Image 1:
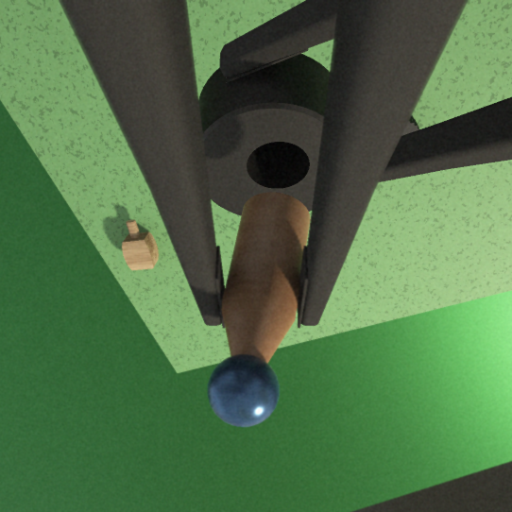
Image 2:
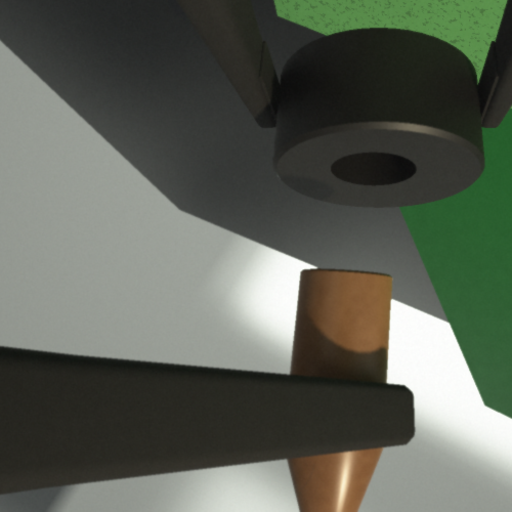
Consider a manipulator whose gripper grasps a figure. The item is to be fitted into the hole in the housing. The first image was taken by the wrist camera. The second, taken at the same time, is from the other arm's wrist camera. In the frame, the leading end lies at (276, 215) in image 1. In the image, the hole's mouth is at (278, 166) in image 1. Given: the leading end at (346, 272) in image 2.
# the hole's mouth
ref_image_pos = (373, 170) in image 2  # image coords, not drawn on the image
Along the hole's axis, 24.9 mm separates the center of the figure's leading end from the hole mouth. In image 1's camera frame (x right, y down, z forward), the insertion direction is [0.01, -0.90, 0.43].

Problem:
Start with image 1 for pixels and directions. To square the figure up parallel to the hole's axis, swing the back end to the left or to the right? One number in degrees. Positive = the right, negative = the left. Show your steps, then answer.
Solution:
Leading end at (276, 215)
50 mm back along its center line: (247, 369)
If it were straight, that would be at (278, 371)
The difference has a component of 31.0 px to the left
At about 3.94 px/mm, that's 31.0 / 3.94 = 7.9 mm
Its back end leans asin(7.9 / 50) = 9° that way, so its leading end points to the right
So: 9
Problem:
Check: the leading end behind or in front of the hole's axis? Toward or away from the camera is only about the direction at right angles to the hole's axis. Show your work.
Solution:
Image 1: leading end at (276, 215), hole at (278, 166)
Image 2: leading end at (346, 272), hole at (373, 170)
Let g be the gap along the axis, d the offset away from image 1's camera, and s the offset to the right in image 1
s ≈ -0.7 mm
In image 1 it looks 13.6 mm out along the axis: 0.71 g + 0.7 d = 13.6
In image 2 it looks -5.8 mm across the axis (right is positive): 0.94 d + 0.34 s = -5.8
Solving: g = 25.0 mm, d = -5.9 mm
So: in front
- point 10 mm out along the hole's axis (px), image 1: (278, 190)
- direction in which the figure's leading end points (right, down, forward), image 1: [0.17, -0.89, 0.42]
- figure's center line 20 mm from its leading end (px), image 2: (339, 371)
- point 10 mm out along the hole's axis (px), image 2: (373, 209)
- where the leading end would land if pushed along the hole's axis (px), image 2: (349, 167)
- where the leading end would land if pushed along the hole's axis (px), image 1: (275, 152)
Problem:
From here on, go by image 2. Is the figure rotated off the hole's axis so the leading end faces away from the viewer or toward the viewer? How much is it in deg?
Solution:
toward, 8°
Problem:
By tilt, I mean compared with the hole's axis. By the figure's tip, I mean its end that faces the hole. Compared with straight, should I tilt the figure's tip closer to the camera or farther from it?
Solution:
Farther from the camera.
